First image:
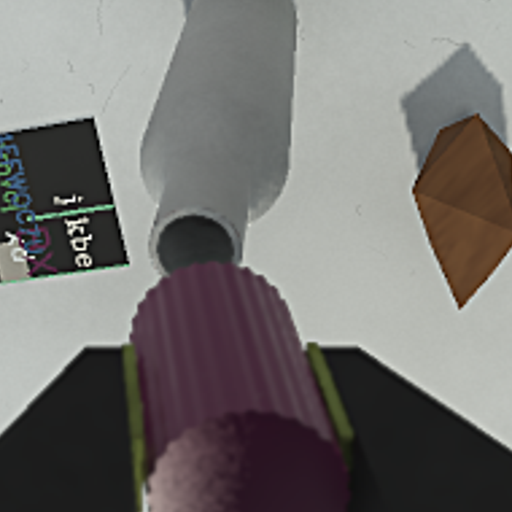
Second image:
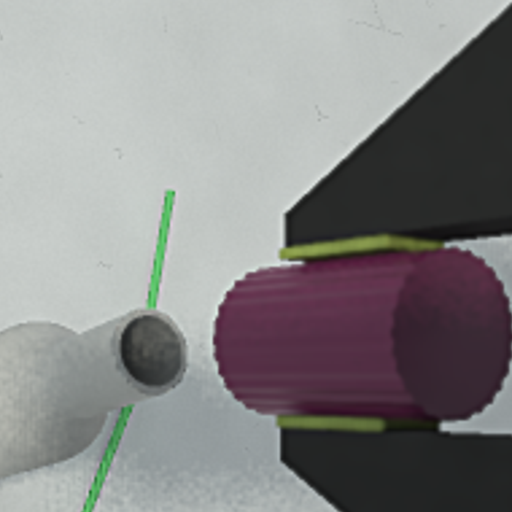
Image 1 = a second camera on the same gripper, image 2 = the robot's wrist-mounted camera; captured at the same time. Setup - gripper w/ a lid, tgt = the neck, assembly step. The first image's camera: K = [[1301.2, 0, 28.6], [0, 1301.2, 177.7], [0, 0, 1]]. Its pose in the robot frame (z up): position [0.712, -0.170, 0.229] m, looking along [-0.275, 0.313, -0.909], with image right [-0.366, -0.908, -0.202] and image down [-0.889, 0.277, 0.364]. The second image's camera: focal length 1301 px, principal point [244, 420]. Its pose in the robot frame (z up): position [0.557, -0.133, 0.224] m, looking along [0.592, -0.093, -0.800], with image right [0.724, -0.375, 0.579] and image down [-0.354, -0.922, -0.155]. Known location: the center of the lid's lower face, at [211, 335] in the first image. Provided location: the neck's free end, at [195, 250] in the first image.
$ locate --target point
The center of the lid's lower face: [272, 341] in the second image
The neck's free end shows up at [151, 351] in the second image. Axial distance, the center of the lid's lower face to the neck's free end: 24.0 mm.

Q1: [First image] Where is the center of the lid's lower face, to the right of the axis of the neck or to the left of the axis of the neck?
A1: right

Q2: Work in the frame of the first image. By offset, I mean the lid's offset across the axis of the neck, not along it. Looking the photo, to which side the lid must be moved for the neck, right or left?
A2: Left

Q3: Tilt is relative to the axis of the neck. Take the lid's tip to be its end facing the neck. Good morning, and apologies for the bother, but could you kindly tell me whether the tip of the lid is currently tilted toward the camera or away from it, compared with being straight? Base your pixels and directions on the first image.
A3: Away

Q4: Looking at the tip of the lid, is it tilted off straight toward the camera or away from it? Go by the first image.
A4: Away

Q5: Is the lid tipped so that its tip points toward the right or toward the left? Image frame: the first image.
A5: Its tip points toward the left.

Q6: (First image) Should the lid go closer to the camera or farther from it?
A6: Farther

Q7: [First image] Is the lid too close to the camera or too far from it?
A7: Too close
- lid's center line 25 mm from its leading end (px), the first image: [242, 469]
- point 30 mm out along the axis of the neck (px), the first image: [169, 372]
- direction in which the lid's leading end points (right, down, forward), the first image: [0.02, -0.36, 0.93]
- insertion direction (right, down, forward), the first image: [0.20, -0.36, 0.91]
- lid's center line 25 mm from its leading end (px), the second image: [425, 335]
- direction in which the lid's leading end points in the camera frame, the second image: [-0.60, -0.03, 0.80]
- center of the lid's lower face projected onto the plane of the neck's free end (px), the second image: [163, 379]
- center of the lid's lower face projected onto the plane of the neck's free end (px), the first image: [225, 241]

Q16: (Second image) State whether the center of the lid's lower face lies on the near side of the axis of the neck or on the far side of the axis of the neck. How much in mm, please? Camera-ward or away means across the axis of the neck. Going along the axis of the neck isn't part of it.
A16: far side, 0.2 mm
